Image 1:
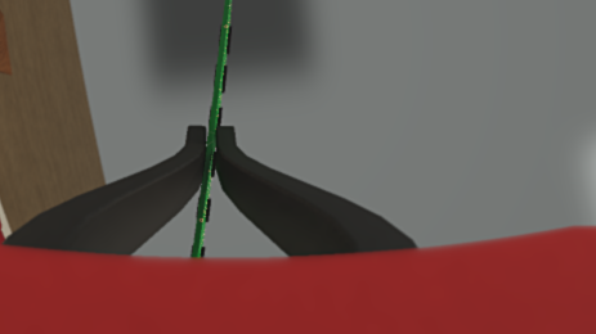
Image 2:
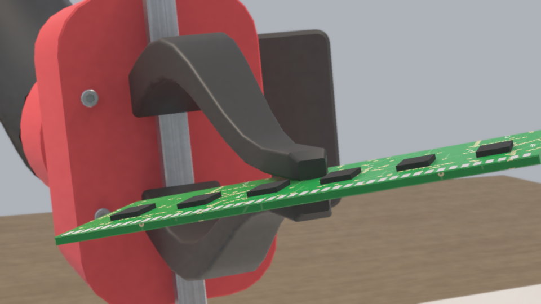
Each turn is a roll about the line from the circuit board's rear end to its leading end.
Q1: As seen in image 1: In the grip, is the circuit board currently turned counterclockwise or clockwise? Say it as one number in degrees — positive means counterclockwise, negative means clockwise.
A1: -7
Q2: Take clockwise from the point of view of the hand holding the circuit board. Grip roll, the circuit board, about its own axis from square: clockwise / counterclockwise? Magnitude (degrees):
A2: 7° clockwise
